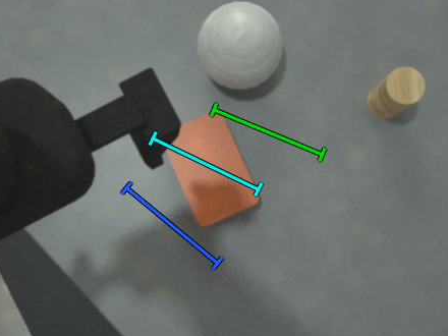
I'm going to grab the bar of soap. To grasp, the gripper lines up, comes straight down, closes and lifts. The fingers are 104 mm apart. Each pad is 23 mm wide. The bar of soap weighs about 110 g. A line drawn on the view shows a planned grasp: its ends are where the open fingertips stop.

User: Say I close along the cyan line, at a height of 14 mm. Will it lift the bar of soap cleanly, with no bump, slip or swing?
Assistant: No.
